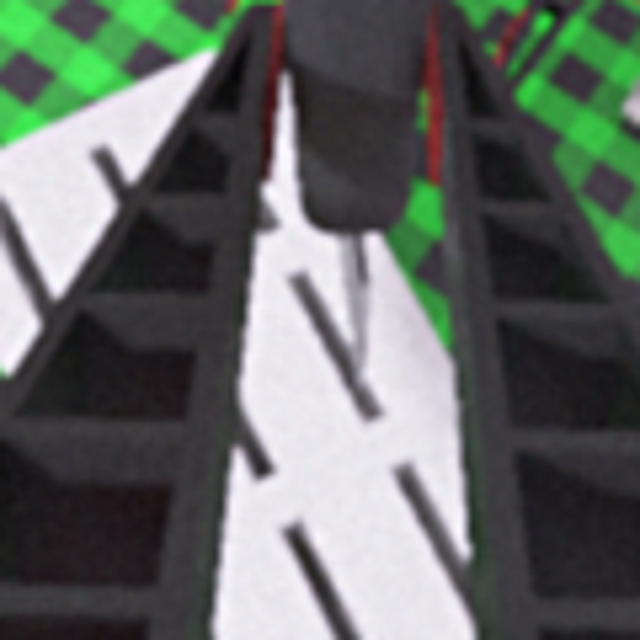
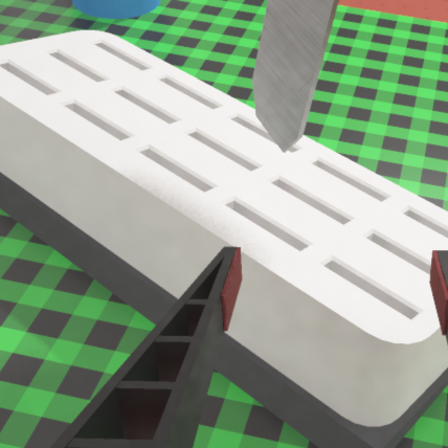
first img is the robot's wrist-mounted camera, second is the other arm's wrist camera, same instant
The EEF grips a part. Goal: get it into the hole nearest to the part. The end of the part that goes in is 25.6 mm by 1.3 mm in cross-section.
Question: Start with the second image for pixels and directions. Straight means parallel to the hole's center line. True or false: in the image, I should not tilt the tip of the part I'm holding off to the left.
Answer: True

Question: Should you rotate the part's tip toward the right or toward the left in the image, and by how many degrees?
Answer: Toward the right, 4°

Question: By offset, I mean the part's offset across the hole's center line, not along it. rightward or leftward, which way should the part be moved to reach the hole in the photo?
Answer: rightward

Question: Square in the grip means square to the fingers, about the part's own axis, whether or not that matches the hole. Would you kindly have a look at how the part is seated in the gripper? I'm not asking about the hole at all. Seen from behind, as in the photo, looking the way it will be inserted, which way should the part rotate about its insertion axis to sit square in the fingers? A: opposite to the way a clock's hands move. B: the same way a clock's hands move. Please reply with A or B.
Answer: B

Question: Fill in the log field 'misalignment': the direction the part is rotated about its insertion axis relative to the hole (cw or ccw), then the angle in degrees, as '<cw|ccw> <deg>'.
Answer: cw 21

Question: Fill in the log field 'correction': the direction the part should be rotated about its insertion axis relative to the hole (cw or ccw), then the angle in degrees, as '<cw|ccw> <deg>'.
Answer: ccw 21

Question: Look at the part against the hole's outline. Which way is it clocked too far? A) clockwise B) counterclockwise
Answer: A

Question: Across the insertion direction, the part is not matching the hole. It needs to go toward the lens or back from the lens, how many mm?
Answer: Toward the lens, 1.5 mm.

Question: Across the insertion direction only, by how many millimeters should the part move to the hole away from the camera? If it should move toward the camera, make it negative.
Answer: -1.5 mm

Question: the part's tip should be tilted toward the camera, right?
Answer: yes

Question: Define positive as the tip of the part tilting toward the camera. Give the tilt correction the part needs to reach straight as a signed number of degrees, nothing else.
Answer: 6
